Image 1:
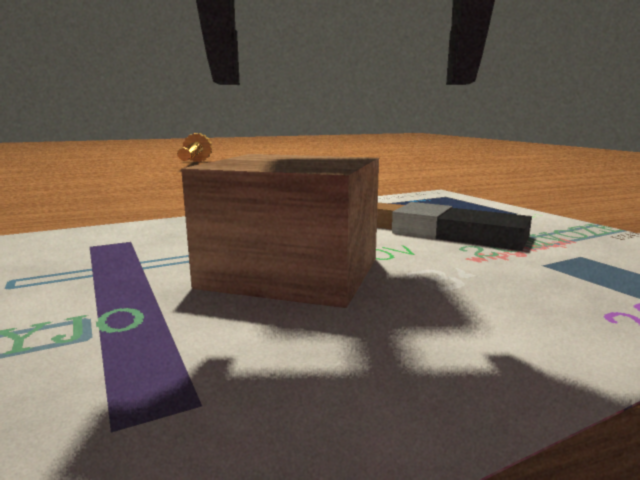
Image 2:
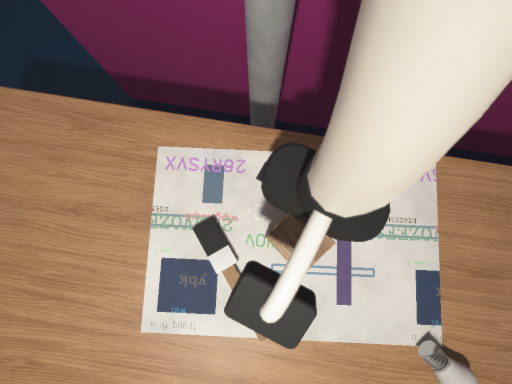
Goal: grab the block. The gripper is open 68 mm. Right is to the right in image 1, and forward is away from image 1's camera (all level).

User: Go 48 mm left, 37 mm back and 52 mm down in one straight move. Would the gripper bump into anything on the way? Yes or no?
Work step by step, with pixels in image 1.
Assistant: Path of the gripper's tip: [344, 84] to [174, 276]
Height above the table: 78 mm to 26 mm
Nothing is in the way.
Answer: No
